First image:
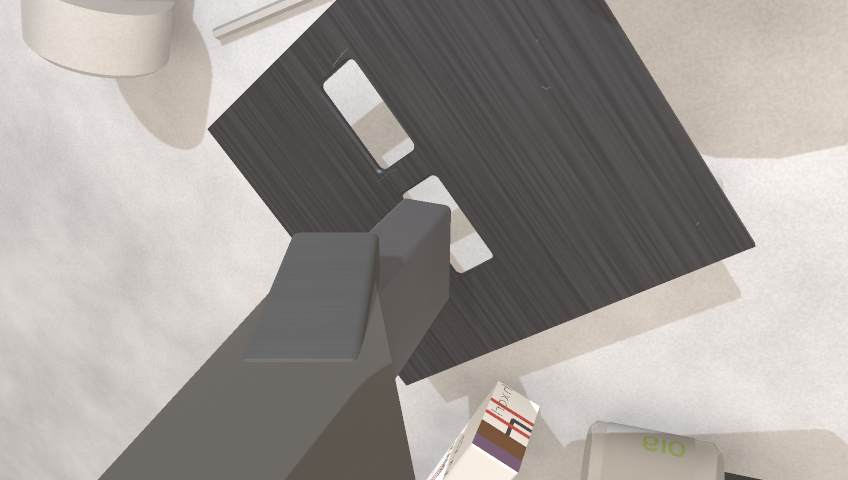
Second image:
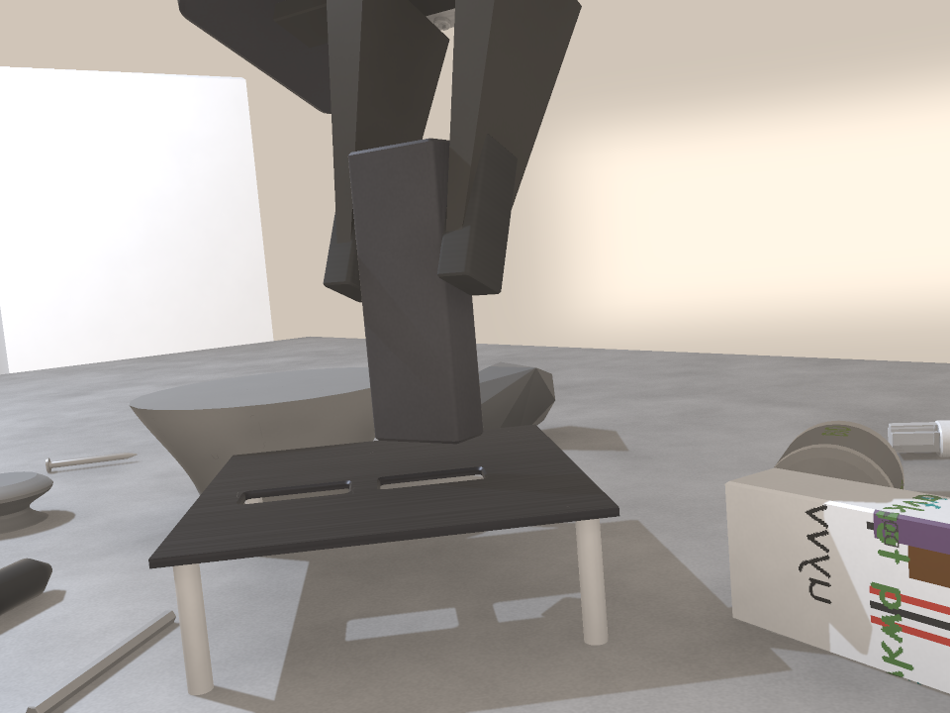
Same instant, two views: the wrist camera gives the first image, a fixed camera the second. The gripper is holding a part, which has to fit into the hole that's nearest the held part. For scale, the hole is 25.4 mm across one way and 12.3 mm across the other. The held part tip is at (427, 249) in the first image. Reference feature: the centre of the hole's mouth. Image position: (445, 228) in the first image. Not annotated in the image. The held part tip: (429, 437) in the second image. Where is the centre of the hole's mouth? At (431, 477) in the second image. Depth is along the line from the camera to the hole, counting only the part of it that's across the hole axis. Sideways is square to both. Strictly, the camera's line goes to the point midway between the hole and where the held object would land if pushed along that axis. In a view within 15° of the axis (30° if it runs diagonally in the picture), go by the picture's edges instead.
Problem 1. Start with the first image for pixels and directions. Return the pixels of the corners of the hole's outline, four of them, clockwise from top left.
(397, 197), (434, 174), (494, 259), (456, 278)
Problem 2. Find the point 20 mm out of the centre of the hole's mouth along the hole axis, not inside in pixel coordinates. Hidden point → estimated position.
(414, 266)
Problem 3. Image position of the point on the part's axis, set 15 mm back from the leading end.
(401, 281)
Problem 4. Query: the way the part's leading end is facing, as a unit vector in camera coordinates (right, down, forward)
[0.37, -0.44, 0.82]
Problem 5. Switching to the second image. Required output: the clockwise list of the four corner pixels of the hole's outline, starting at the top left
(379, 477), (481, 466), (486, 477), (379, 489)
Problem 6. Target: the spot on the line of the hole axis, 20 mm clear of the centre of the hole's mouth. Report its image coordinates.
(424, 396)
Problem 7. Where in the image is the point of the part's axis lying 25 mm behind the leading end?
(419, 334)
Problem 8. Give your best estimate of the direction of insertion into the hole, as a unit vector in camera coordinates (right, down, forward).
[0.08, 0.99, 0.10]
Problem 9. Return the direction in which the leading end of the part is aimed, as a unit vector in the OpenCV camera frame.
[0.08, 0.99, 0.10]
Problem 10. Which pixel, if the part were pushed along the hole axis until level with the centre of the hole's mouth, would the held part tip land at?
(432, 478)
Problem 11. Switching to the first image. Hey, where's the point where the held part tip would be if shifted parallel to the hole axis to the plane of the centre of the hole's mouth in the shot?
(442, 230)
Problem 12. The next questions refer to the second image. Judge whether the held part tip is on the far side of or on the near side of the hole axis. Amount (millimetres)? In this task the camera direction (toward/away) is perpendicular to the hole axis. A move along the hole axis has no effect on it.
1.3 mm to the near side
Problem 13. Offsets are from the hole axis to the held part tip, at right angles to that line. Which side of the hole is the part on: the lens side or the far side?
the lens side
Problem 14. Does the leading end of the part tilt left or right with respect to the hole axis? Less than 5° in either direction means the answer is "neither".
neither
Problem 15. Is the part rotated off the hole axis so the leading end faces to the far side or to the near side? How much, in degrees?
0°
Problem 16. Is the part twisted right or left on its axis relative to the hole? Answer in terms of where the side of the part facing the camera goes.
left
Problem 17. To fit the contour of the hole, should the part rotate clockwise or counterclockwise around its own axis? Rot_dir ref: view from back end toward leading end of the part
counterclockwise
